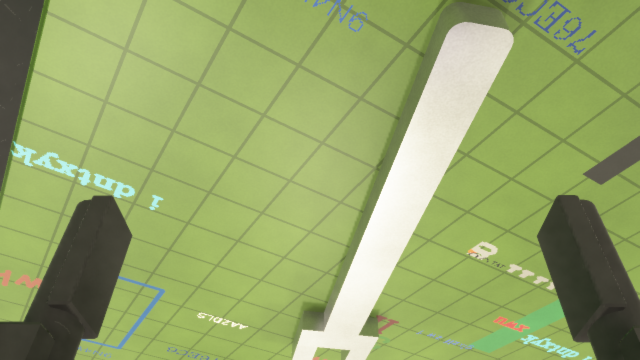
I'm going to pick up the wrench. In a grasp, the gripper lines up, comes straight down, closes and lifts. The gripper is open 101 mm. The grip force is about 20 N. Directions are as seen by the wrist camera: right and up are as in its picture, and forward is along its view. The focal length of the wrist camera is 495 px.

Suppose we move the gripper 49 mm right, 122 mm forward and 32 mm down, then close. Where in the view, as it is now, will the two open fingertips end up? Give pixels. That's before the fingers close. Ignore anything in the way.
[323, 263] and [532, 264]

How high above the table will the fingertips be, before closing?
6 mm

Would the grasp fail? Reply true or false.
false
